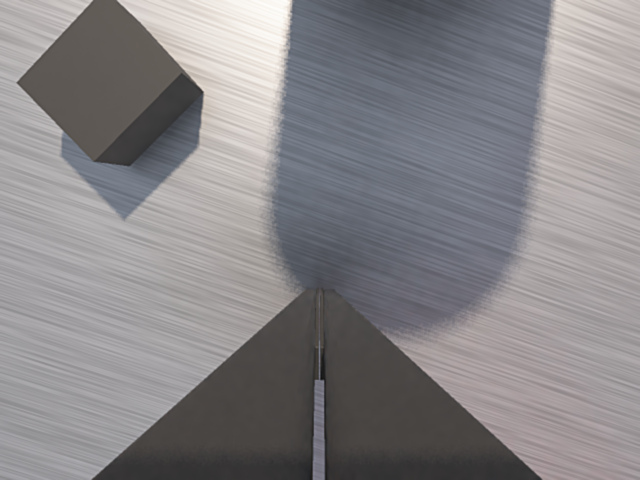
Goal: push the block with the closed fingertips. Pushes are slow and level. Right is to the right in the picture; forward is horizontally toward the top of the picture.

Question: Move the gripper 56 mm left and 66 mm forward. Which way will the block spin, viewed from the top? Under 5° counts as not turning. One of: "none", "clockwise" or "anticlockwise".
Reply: anticlockwise
